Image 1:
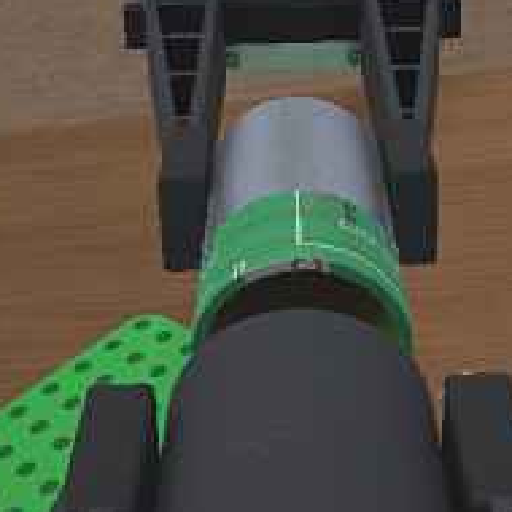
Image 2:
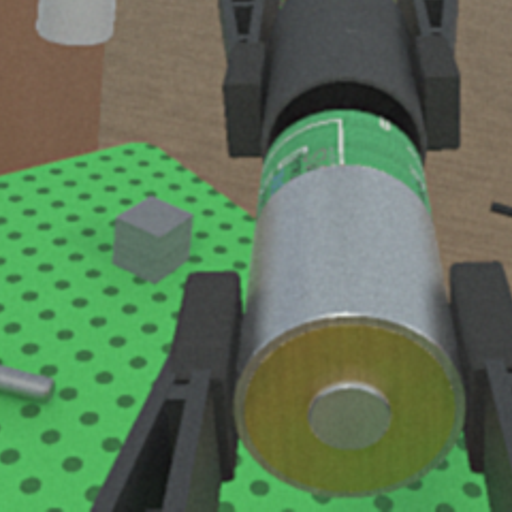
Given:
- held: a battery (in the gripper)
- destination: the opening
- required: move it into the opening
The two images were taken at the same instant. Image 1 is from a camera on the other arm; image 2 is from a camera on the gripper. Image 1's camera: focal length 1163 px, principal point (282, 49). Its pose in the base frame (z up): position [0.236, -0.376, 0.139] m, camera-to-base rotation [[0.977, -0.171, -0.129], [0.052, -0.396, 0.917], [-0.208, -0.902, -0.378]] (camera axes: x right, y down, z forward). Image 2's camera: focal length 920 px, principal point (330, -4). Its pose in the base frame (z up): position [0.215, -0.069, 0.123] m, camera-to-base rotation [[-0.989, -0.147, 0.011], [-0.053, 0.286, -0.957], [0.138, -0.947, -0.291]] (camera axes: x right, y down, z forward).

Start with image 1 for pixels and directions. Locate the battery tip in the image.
(302, 358)
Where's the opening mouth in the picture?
(300, 421)
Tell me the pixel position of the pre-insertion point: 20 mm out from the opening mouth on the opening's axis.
(298, 336)
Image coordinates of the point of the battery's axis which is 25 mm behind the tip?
(300, 269)
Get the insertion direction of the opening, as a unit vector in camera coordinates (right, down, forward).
[0.00, 0.34, -0.94]
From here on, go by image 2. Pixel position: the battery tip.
(342, 182)
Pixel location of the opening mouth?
(344, 151)
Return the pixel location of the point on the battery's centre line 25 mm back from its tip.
(344, 257)
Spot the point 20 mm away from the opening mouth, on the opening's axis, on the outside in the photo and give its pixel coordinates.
(345, 201)
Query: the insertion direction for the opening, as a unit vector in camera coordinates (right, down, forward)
[0.00, -0.34, 0.94]
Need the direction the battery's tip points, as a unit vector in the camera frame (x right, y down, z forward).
[0.00, -0.34, 0.94]
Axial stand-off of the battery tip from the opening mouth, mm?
14 mm
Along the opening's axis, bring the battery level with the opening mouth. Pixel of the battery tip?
(341, 149)
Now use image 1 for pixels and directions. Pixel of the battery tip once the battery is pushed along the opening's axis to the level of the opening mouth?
(304, 418)
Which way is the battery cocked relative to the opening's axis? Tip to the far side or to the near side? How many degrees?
0 degrees
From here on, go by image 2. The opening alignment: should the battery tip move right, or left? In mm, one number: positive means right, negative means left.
1
